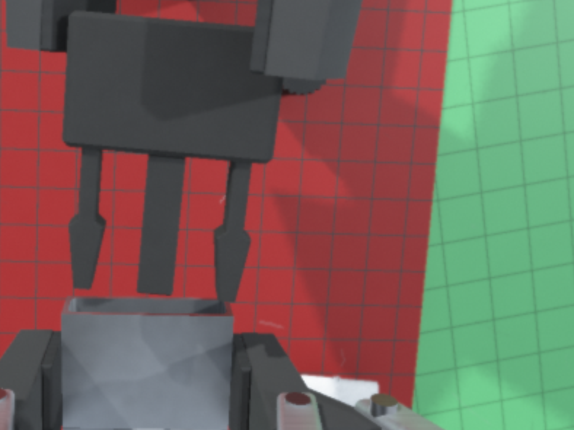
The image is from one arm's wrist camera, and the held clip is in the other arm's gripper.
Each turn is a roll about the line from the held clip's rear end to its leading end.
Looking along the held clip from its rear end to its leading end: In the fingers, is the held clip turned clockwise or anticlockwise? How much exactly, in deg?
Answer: 27° anticlockwise
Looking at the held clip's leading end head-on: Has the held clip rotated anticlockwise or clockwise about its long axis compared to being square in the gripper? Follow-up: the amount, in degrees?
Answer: 27° clockwise
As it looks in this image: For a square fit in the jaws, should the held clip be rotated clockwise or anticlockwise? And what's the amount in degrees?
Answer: 27° clockwise
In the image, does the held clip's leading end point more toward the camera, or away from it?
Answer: Away
